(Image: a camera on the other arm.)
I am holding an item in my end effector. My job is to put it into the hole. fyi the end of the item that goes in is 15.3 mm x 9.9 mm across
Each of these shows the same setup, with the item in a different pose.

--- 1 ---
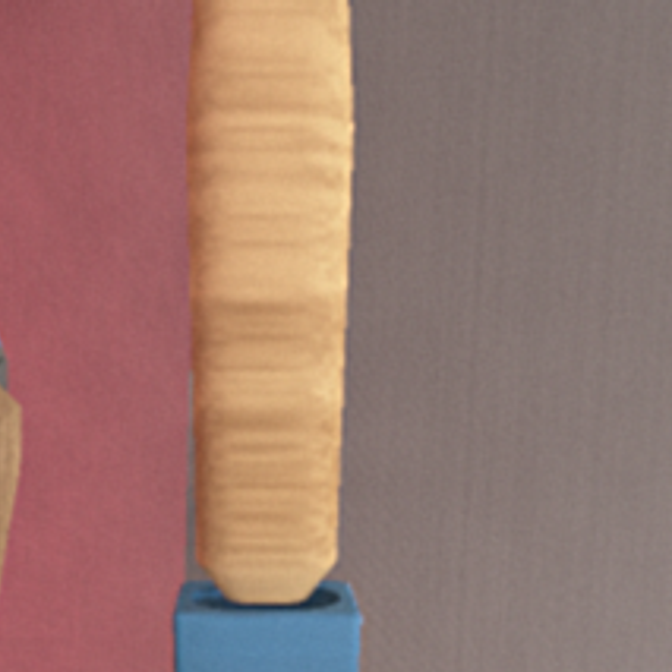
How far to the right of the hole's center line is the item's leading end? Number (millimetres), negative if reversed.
0.0
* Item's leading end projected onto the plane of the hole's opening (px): [265, 596]

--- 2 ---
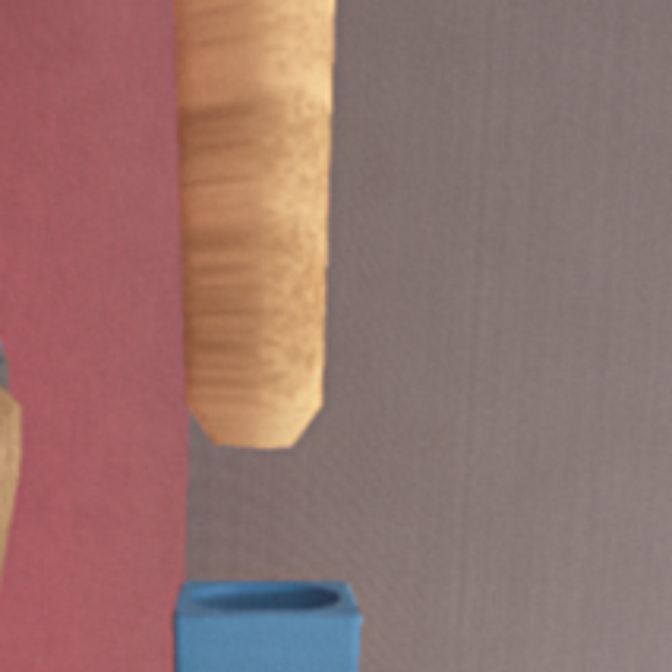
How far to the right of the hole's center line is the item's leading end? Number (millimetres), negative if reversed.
-1.5
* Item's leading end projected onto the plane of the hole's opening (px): [252, 589]

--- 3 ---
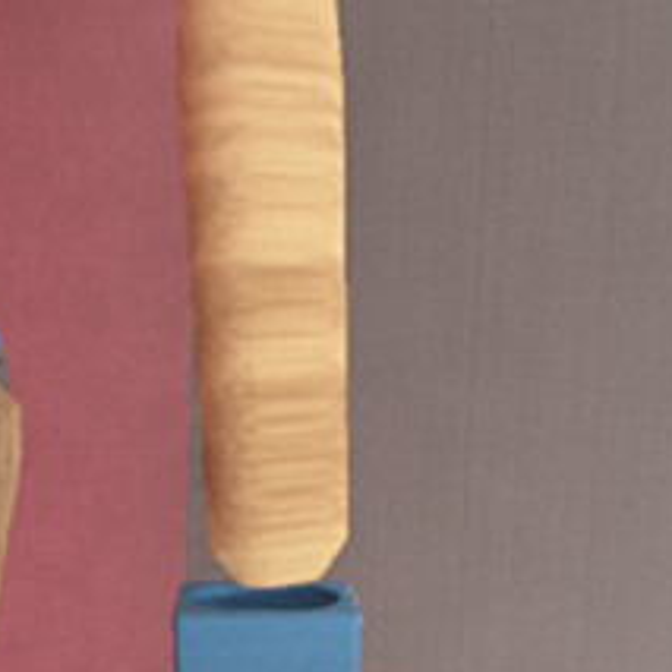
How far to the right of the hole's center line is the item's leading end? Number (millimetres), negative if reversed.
1.5
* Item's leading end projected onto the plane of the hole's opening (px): [279, 604]

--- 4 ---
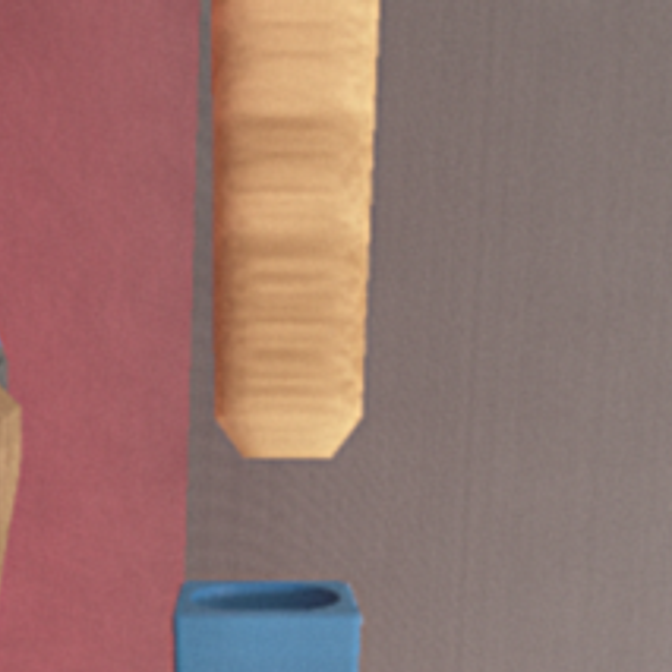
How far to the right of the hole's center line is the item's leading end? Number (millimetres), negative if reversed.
2.1
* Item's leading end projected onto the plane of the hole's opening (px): [284, 595]
